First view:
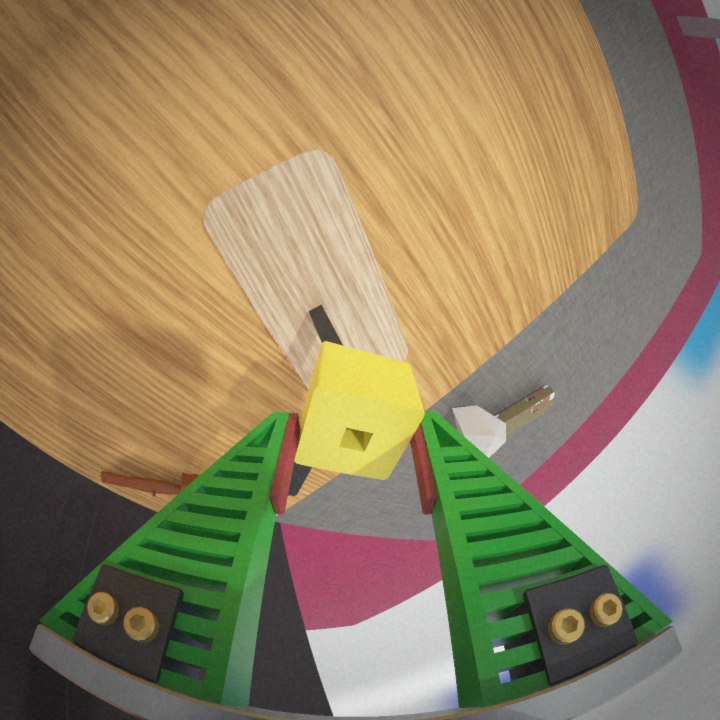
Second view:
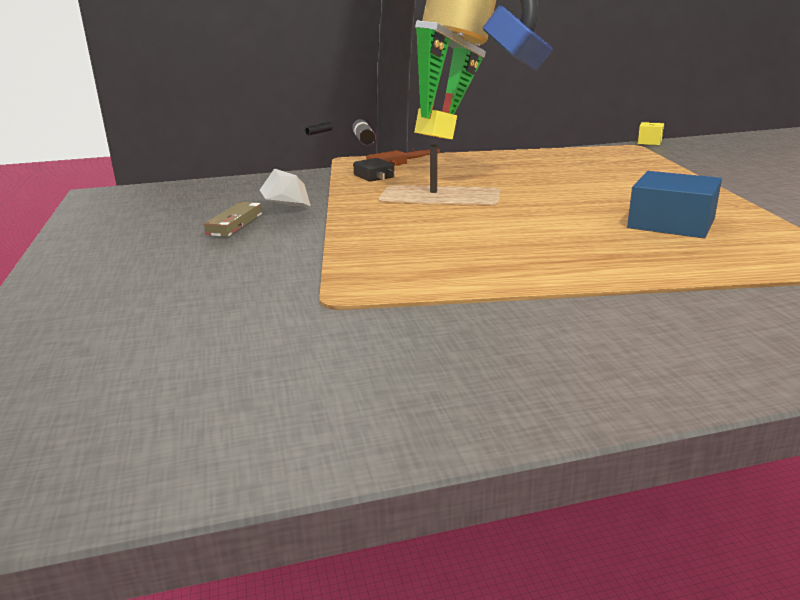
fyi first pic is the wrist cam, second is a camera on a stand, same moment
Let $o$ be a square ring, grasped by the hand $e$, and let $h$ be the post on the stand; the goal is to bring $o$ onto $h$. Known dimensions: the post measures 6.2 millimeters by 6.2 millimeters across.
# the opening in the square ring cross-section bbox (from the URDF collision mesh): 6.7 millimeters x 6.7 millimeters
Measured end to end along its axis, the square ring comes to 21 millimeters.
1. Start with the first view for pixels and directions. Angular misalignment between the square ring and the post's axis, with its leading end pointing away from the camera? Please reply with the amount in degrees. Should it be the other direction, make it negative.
+9
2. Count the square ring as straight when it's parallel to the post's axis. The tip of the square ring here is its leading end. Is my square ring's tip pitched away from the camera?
Yes.
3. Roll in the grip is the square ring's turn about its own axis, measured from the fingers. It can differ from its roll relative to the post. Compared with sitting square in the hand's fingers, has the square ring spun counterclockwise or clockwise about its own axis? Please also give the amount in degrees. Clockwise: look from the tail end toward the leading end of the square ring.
Clockwise, 18°
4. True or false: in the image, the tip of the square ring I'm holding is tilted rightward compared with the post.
True
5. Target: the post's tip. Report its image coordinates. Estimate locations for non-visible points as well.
[346, 372]
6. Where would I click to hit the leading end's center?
[354, 388]
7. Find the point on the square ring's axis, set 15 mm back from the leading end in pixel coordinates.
[355, 423]
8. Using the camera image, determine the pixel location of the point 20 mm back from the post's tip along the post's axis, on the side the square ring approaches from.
[367, 414]
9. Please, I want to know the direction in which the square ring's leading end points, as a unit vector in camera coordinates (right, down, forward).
[-0.03, -0.51, 0.86]
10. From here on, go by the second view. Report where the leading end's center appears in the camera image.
[433, 135]
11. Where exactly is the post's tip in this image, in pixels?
[433, 145]
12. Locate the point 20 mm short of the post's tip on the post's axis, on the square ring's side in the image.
[433, 122]
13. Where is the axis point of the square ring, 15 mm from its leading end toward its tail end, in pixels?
[436, 119]
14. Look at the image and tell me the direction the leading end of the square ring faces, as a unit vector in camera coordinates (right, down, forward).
[-0.18, 0.96, 0.22]
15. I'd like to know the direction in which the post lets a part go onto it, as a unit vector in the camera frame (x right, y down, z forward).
[0.03, 0.91, 0.42]
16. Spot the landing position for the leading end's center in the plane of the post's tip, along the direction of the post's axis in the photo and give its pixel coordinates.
[433, 145]
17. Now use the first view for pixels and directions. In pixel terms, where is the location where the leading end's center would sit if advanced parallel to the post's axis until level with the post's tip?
[346, 372]
